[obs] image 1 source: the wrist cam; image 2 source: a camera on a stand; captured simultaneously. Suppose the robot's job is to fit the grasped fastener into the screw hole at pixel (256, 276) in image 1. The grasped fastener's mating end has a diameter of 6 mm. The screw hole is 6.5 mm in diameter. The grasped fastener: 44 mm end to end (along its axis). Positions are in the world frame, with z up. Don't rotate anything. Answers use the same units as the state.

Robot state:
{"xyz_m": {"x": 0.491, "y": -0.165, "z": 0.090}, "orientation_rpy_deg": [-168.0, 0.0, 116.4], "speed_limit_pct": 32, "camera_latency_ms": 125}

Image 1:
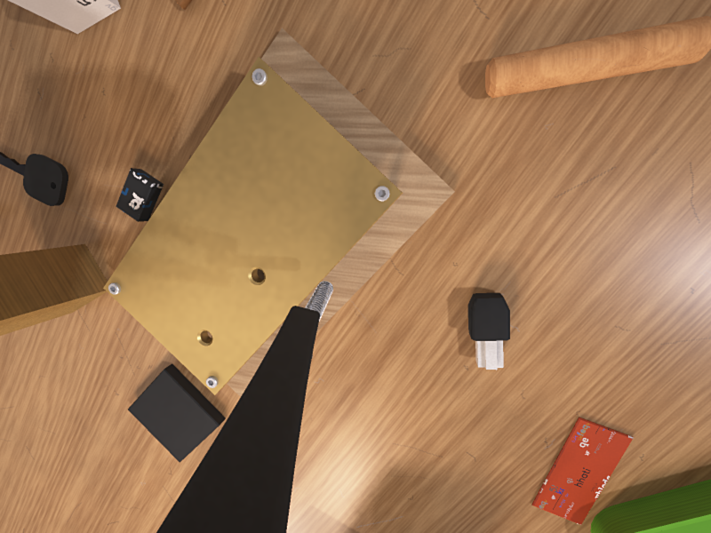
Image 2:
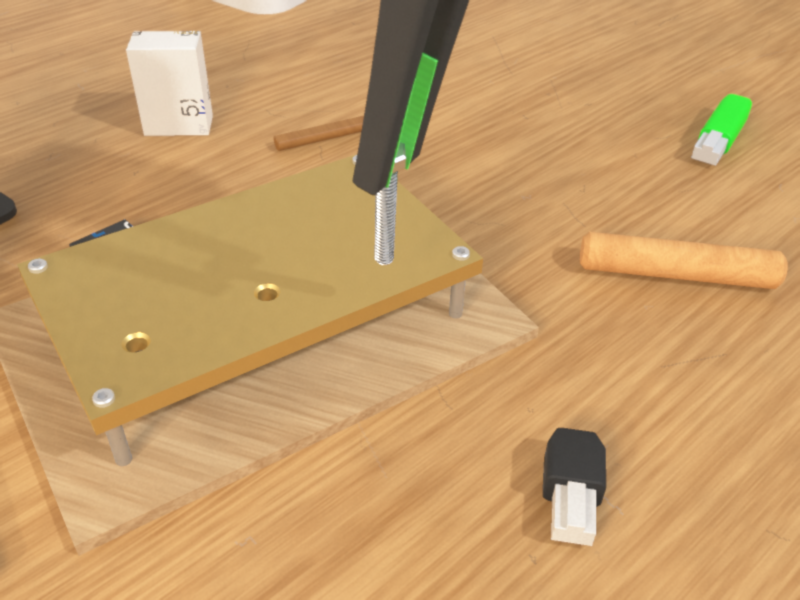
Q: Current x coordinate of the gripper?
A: 0.491
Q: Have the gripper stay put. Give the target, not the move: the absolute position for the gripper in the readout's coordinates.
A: {"x": 0.491, "y": -0.165, "z": 0.090}
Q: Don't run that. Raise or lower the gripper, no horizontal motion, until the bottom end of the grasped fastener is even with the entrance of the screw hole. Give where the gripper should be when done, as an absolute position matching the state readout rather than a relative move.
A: {"x": 0.491, "y": -0.165, "z": 0.069}
